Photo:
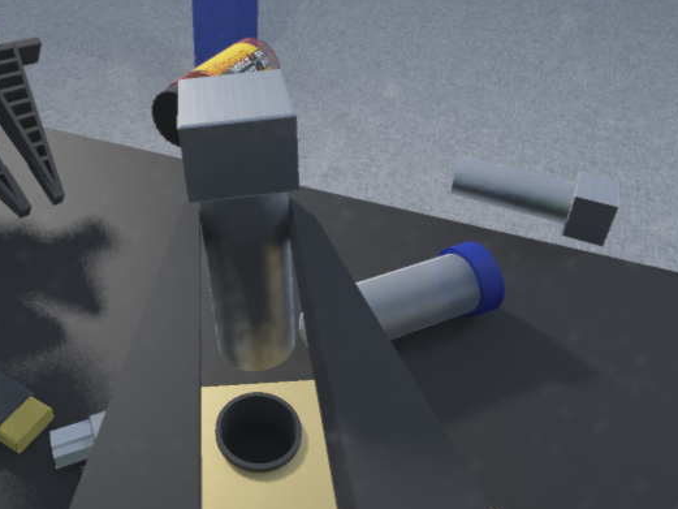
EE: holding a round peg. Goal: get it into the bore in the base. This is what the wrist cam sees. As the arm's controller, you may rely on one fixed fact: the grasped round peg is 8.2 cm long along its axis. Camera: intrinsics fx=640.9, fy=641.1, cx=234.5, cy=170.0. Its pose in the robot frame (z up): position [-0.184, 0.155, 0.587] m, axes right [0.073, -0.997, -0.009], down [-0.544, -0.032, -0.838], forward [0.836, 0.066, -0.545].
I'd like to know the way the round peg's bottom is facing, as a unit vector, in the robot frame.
[-0.02, -0.08, -1.00]
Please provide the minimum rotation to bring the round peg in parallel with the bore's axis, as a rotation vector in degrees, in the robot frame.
[4, -1, 0]
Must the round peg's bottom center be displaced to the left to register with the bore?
no
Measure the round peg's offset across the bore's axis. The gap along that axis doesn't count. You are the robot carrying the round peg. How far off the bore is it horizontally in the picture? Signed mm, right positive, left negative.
-1.1 mm
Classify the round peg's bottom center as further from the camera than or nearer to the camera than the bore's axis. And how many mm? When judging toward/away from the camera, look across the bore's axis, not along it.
further, 0.2 mm
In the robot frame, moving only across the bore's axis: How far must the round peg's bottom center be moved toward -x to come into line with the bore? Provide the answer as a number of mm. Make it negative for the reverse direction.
0.2
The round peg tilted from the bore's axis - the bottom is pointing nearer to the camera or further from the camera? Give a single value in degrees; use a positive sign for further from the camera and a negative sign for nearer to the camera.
-1.2
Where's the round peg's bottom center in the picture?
(256, 340)
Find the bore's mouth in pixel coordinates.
(258, 428)
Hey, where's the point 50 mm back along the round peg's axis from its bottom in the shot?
(243, 205)
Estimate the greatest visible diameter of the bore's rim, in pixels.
77 px
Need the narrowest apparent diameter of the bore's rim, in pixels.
67 px
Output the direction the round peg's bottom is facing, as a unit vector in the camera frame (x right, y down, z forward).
[0.08, 0.85, 0.52]
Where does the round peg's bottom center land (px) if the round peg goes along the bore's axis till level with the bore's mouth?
(255, 427)
